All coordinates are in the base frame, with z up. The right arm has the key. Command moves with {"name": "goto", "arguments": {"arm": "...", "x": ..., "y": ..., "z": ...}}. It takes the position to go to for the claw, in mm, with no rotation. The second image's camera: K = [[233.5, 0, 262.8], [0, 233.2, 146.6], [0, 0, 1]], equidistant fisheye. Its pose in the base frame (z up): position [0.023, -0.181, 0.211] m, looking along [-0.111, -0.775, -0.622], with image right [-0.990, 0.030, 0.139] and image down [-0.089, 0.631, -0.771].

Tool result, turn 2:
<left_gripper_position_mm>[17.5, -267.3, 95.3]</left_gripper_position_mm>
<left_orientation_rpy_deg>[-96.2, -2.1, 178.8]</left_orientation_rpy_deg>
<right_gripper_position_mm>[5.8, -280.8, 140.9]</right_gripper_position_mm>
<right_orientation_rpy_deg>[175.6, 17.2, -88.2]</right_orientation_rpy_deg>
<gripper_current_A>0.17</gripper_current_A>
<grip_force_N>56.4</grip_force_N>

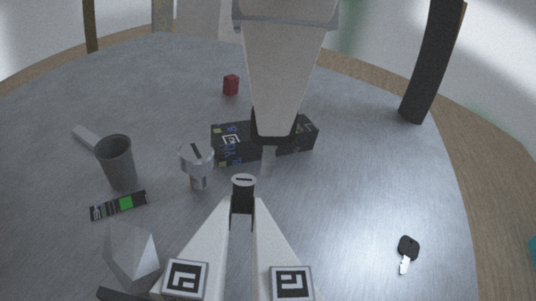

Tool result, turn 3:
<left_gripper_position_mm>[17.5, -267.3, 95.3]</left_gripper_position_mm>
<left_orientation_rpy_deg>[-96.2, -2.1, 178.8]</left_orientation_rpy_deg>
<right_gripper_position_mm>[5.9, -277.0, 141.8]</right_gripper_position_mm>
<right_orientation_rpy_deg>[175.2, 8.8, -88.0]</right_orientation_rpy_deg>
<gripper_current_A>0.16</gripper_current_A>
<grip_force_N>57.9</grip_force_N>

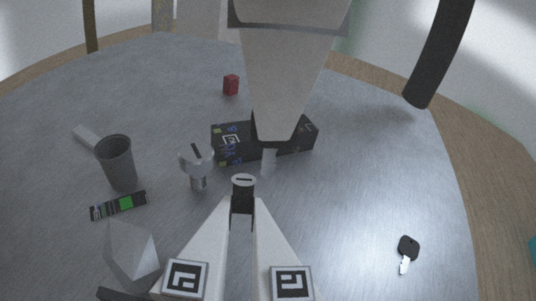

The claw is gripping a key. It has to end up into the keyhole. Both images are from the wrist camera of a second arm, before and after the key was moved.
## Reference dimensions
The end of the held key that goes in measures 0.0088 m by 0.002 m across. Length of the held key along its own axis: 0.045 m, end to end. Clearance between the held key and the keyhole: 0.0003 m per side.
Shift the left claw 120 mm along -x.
{"name": "goto", "arguments": {"arm": "left", "x": -102.5, "y": -267.3, "z": 95.3}}
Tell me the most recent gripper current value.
0.16 A
